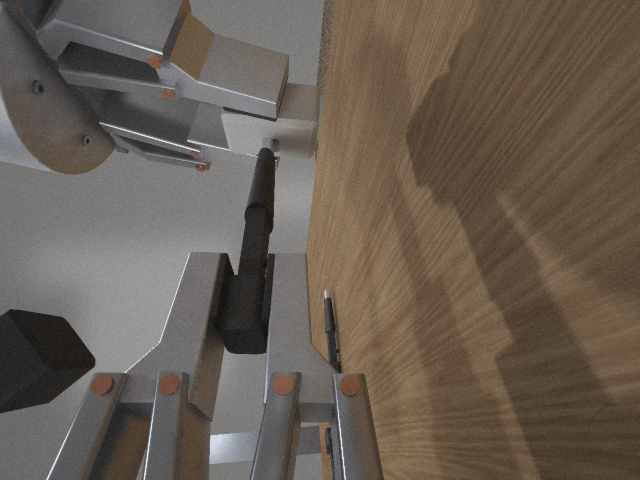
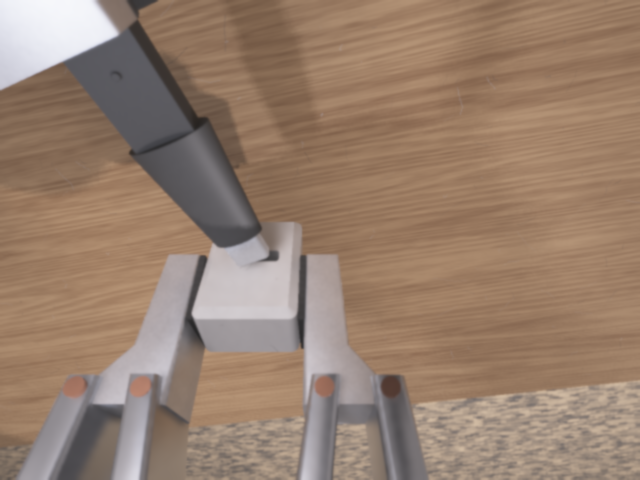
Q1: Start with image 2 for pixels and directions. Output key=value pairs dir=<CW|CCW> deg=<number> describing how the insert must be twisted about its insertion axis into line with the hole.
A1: dir=CW deg=5
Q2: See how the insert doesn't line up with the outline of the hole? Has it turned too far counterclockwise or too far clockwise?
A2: counterclockwise
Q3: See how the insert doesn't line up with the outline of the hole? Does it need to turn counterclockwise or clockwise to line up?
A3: clockwise
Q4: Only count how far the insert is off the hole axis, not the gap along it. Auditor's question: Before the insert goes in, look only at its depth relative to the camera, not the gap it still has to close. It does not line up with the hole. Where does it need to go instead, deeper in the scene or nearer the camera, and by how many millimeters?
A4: Deeper in the scene, 1.7 mm
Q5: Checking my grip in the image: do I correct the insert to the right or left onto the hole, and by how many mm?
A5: Right, 2.3 mm
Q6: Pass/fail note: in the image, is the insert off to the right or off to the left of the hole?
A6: Off to the left
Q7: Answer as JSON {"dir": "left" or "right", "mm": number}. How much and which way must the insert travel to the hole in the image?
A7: {"dir": "right", "mm": 2.3}
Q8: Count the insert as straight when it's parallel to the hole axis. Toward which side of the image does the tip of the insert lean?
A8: Right
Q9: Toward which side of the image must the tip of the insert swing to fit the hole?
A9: Left
